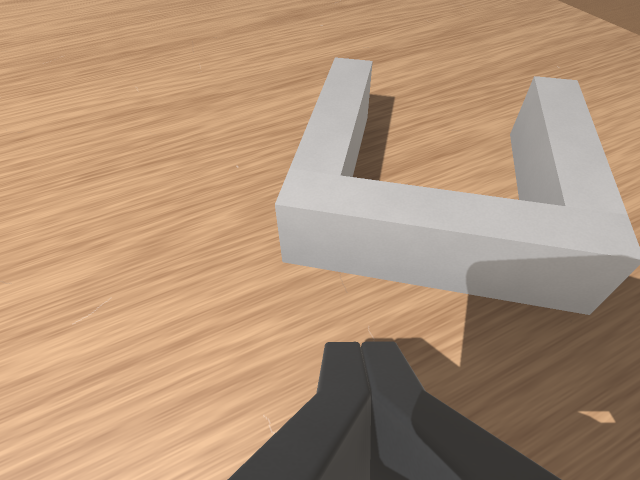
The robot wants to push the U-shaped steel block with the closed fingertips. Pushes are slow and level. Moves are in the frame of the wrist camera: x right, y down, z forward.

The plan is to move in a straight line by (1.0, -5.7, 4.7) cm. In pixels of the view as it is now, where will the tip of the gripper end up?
(374, 192)

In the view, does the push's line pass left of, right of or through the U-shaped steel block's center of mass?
Left of it

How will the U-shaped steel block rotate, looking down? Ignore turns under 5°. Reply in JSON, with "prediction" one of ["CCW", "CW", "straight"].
{"prediction": "CW"}

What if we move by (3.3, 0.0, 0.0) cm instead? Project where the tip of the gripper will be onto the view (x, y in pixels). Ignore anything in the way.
(484, 382)

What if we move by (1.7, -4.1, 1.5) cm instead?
(412, 231)

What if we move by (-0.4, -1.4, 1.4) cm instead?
(343, 319)
